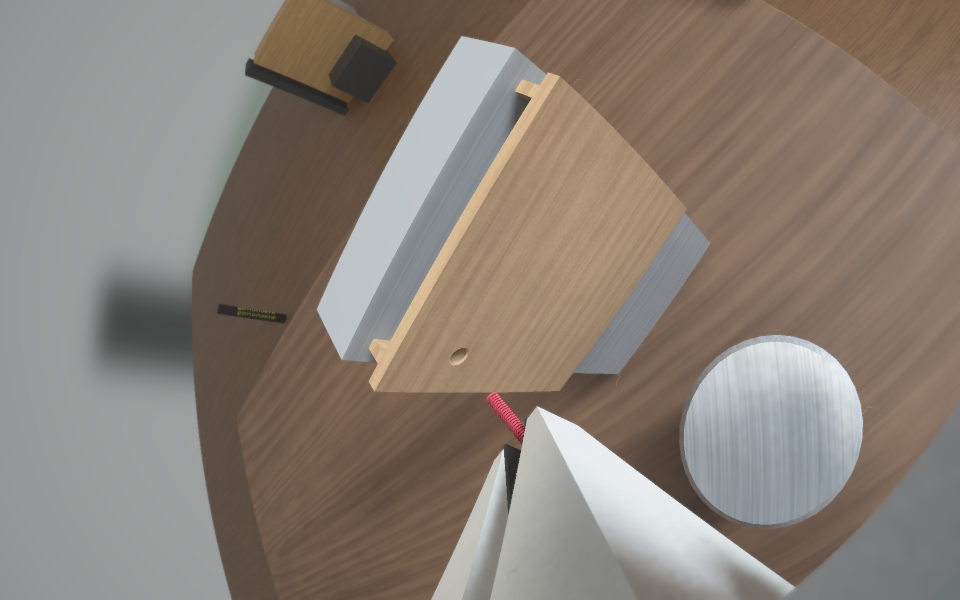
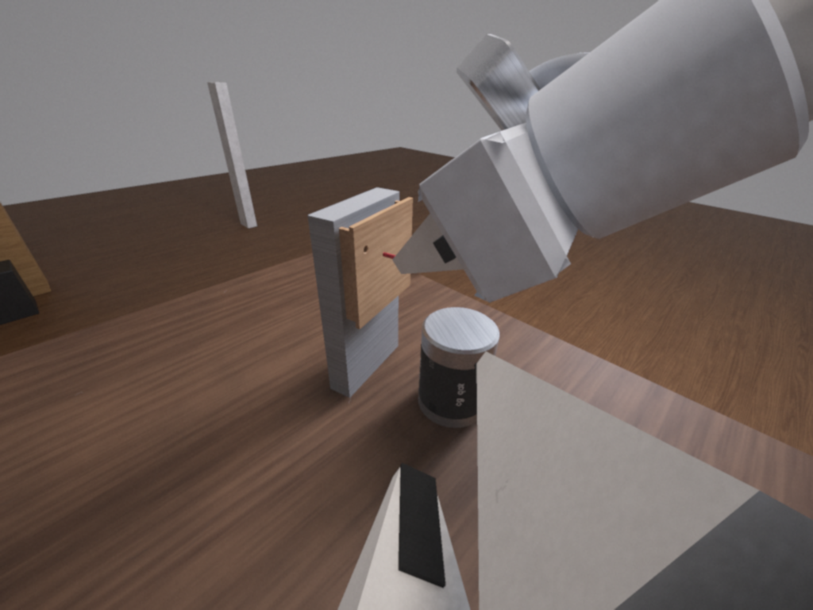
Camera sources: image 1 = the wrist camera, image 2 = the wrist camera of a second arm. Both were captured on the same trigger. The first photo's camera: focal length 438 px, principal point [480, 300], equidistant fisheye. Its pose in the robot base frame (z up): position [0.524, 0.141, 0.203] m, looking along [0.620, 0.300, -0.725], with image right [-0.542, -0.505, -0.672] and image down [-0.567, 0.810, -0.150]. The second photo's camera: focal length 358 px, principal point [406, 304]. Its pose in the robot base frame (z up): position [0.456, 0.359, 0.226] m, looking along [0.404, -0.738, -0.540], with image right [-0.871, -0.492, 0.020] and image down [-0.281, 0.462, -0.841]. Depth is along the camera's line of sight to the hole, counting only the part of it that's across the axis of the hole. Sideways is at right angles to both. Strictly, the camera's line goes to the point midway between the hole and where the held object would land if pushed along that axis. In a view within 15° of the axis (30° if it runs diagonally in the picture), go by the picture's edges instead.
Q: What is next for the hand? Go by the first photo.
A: It's lined up and straight, so slide it straight in.
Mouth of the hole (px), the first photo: [459, 356]
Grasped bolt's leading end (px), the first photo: [491, 396]
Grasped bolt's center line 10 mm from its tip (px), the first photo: [518, 429]
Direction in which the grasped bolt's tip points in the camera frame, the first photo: [-0.54, -0.57, 0.62]
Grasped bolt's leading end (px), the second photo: [383, 254]
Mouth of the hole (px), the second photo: [365, 249]
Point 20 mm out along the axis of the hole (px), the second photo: [392, 256]
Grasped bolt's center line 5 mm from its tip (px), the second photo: [390, 256]
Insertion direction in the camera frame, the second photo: [-0.87, -0.28, 0.40]
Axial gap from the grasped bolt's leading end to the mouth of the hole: 13.6 mm
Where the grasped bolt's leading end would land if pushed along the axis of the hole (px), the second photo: [365, 249]
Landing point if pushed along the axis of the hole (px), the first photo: [459, 356]
